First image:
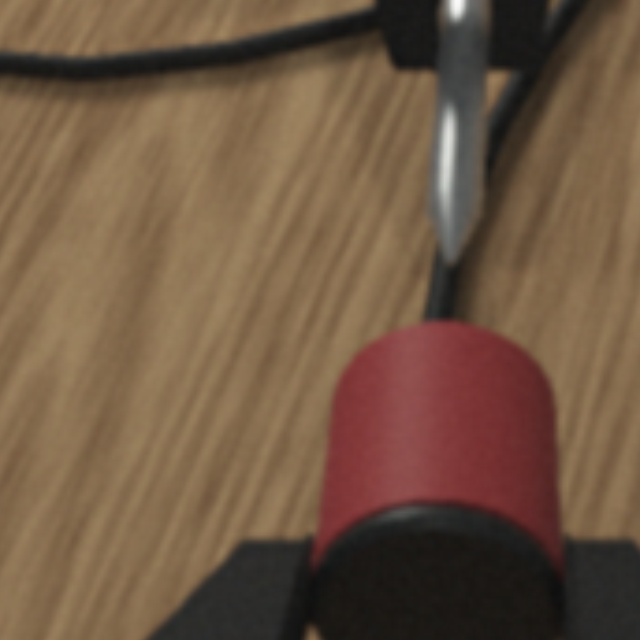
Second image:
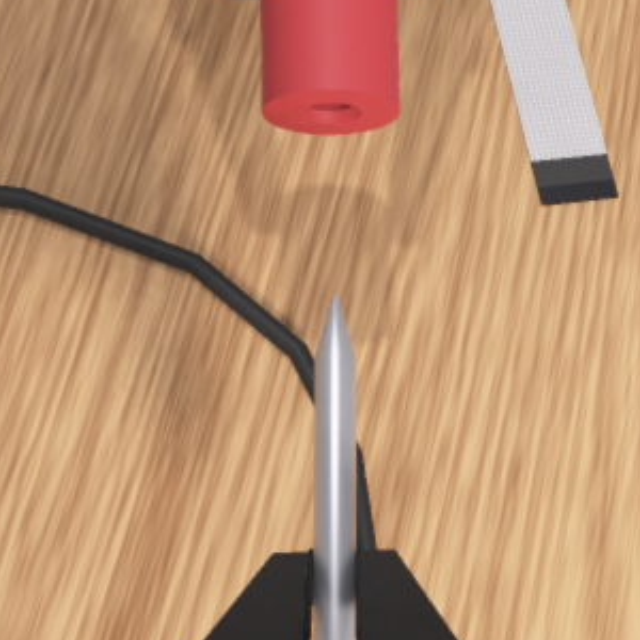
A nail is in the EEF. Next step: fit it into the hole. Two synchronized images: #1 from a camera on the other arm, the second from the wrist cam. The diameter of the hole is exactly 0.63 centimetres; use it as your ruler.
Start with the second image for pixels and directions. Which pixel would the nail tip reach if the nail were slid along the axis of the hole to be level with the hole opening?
(332, 117)
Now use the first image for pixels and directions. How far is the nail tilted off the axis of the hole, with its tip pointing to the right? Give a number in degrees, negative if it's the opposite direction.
-1
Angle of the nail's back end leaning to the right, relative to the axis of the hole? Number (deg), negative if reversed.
1
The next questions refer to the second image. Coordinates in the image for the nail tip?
(335, 296)
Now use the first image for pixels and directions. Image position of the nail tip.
(450, 262)
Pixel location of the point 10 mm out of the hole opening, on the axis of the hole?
(447, 346)
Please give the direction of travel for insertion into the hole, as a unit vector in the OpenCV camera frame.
[0.00, 0.57, -0.82]
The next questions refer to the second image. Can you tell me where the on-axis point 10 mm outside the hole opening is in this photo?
(332, 180)
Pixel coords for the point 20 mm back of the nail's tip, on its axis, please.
(335, 432)
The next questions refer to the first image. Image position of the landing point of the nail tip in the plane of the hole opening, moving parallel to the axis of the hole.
(443, 427)
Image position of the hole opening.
(444, 413)
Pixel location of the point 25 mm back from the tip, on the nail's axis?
(459, 123)
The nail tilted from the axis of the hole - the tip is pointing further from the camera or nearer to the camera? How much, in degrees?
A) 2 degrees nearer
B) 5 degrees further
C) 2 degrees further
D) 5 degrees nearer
B
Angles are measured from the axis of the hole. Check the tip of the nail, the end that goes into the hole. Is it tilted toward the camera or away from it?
Away from it
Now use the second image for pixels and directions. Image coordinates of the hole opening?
(331, 113)
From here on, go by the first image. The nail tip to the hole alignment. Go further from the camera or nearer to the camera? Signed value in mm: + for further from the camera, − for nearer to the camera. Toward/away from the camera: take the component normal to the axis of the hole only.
-1.7
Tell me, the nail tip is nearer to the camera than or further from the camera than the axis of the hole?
Further
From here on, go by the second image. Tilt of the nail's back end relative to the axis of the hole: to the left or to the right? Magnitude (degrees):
1 degree left
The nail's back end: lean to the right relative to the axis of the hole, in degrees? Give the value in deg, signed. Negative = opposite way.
-1
